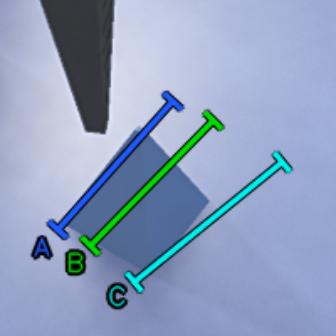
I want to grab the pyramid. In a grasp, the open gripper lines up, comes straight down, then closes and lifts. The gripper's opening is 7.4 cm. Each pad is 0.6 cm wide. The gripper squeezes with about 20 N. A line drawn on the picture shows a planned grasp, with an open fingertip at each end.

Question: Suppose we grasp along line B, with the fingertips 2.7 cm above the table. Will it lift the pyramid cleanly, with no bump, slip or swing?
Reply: Yes.
